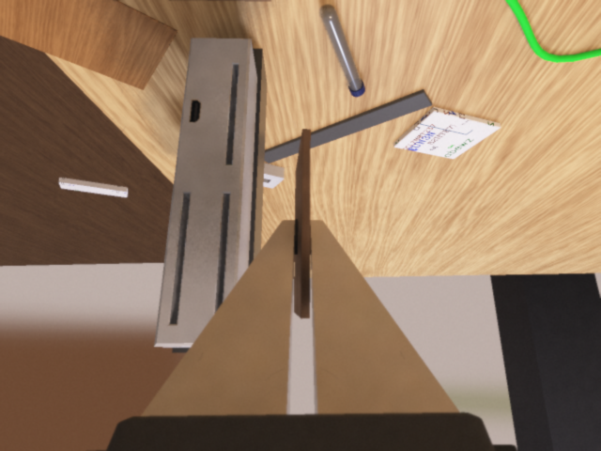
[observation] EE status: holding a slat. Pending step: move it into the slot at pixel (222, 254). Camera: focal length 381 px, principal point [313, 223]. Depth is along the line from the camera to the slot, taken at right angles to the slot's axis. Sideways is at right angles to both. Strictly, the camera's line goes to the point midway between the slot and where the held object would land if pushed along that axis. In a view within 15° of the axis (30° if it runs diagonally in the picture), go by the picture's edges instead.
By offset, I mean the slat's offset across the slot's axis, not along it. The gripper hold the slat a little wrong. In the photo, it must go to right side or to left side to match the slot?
Left side

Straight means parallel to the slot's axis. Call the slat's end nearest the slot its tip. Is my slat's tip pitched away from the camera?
Yes.
